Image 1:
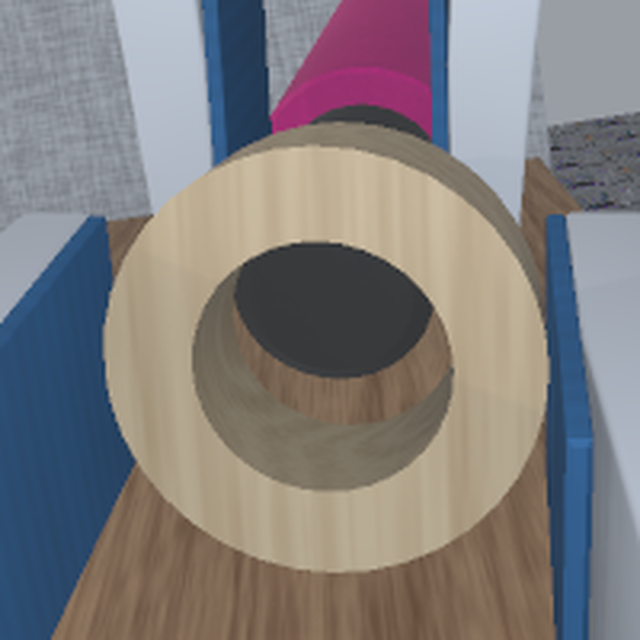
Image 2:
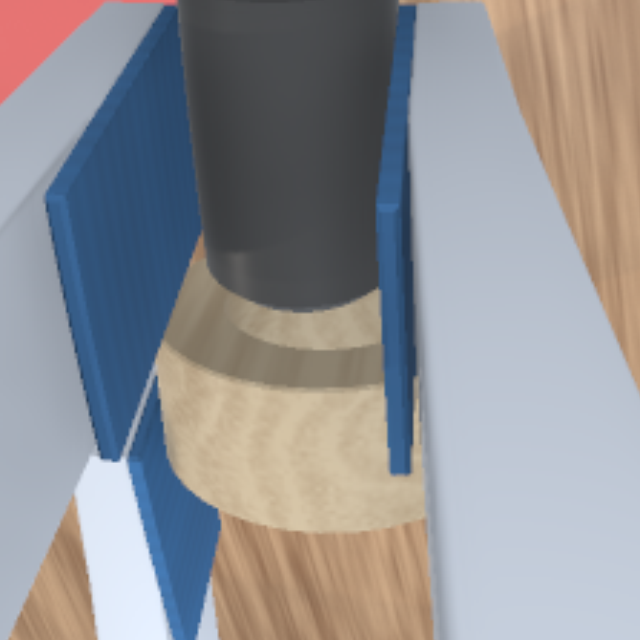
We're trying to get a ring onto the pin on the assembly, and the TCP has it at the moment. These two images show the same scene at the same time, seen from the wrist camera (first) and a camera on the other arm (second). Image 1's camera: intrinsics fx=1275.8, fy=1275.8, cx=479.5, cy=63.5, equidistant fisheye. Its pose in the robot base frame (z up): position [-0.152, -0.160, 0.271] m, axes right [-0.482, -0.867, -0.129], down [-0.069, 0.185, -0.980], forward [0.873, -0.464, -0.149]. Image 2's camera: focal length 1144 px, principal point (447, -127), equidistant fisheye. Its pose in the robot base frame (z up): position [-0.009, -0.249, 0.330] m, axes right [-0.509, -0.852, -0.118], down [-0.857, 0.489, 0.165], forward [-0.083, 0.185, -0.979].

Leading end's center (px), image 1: (345, 317)
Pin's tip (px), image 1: (330, 297)
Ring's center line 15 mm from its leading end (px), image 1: (322, 367)
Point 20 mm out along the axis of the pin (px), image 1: (298, 401)
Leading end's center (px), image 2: (329, 300)
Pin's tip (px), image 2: (307, 265)
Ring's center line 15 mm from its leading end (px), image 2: (336, 425)
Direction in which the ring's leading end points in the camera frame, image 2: [-0.01, -1.00, -0.08]
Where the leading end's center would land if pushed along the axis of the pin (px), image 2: (327, 265)
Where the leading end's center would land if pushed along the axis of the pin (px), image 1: (350, 297)

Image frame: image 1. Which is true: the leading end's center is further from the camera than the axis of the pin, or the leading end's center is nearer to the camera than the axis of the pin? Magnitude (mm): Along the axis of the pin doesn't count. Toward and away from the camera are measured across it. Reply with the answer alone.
Nearer, 1 mm

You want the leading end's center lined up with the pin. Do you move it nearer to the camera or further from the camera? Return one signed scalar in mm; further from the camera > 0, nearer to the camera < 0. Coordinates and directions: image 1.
+1

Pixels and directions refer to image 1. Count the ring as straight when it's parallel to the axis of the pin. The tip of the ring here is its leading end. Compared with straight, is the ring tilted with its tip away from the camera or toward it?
It's tilted with its tip away from the camera.

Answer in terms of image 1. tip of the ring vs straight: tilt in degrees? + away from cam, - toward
+10°

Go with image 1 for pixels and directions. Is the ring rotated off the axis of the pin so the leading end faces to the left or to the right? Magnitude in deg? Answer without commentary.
Right, 3 degrees
